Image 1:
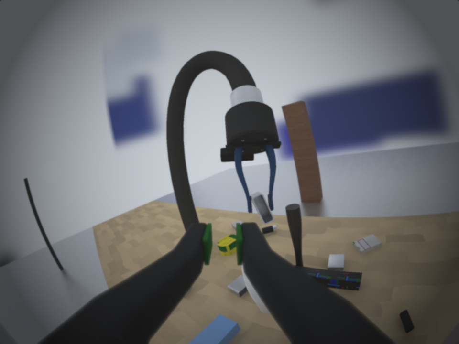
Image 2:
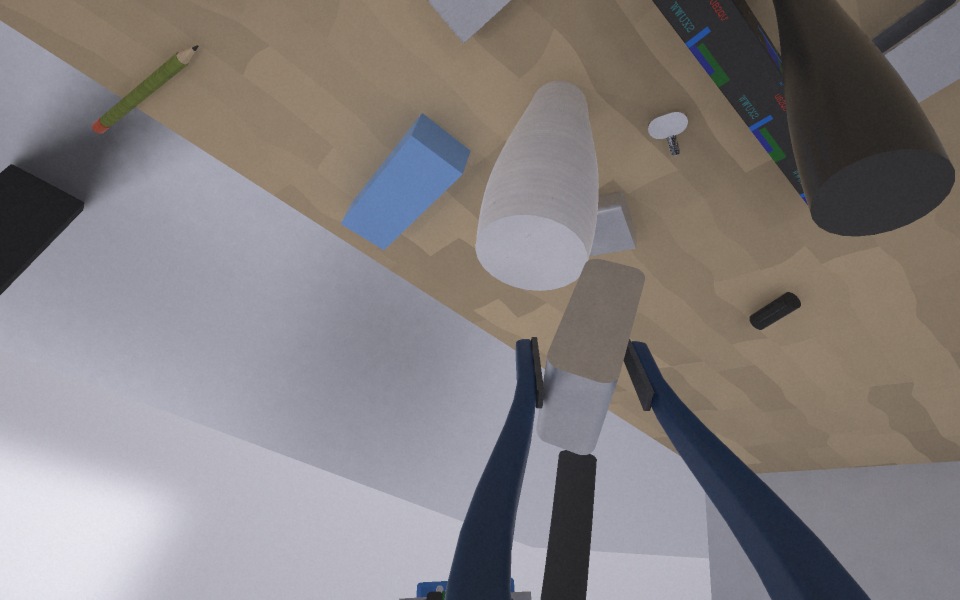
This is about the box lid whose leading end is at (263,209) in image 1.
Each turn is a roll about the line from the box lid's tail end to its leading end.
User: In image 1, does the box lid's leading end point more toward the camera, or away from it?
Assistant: toward

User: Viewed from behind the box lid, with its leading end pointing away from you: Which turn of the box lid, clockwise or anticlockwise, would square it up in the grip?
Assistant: anticlockwise
